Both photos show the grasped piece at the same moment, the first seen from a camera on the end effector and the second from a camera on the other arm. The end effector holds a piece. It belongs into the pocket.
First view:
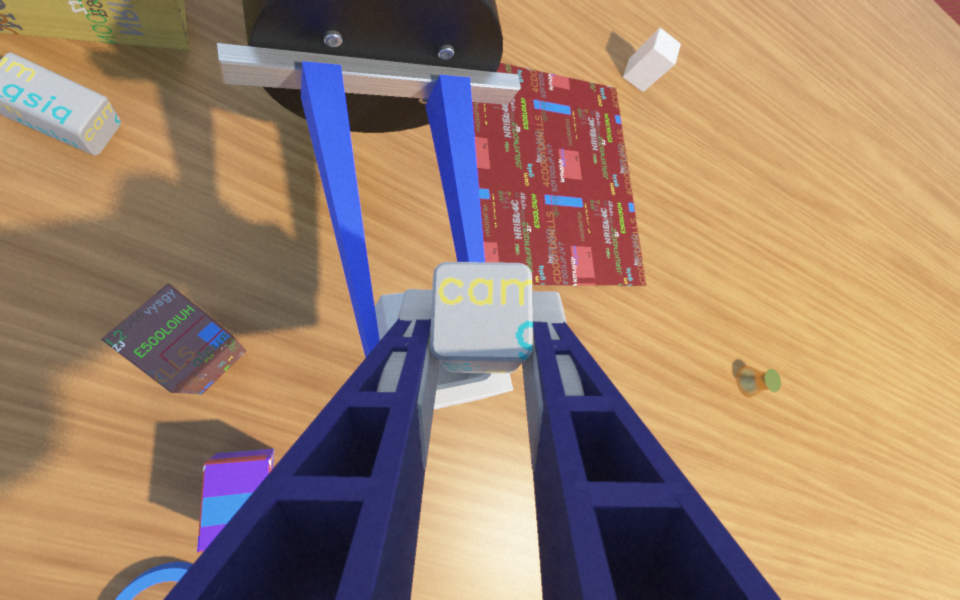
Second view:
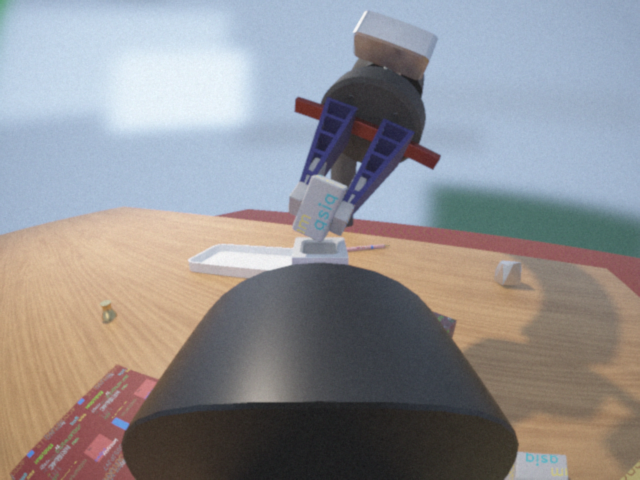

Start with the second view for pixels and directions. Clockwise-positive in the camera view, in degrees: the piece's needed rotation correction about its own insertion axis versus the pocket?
-14°
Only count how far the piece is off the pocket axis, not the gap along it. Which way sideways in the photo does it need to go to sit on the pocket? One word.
right
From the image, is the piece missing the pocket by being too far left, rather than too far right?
Yes
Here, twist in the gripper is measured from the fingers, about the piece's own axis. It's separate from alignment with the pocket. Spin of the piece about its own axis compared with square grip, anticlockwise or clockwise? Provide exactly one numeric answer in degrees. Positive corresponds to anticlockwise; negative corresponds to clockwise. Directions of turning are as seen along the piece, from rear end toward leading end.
0
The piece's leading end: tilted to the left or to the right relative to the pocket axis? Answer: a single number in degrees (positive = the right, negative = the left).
-22
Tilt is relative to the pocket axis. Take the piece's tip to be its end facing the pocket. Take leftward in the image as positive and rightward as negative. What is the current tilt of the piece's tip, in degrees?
22°
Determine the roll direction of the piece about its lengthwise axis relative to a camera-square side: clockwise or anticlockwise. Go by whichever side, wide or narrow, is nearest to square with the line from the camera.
Clockwise
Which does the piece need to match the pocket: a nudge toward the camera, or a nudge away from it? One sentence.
It needs a nudge toward the camera.
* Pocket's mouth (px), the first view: [449, 343]
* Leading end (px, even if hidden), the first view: [481, 335]
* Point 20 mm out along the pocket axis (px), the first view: [476, 324]
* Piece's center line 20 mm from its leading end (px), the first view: [481, 321]
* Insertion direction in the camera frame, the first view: [-0.36, 0.30, 0.88]
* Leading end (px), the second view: [309, 232]
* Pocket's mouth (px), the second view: [320, 246]
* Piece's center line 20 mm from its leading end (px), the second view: [323, 200]
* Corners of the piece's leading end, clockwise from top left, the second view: [291, 229], [300, 223], [326, 234], [320, 242]
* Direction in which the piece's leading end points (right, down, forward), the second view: [-0.37, 0.87, 0.32]
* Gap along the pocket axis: 8.4 mm
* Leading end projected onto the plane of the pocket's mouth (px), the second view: [310, 245]
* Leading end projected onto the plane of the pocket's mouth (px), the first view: [469, 342]
